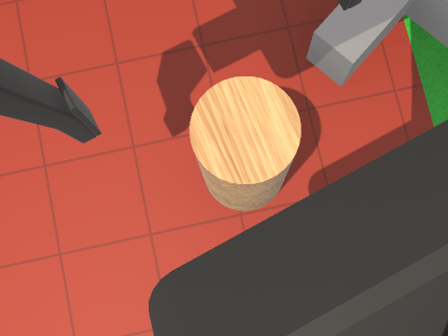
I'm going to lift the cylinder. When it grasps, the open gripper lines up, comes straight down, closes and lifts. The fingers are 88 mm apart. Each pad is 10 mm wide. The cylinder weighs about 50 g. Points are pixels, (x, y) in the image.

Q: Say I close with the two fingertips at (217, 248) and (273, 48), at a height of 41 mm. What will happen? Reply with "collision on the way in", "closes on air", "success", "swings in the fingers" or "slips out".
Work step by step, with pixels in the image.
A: Way in: clear.
The fingers overlap it by 27 mm from their tips.
Width at the pads: 39 mm
Once gripped, the pads press on it head-on.
Weight: about 50 g
Center of mass: (244, 153), 0 mm horizontally from the middle of where it's gripped
The pads can hold that.
Answer: success
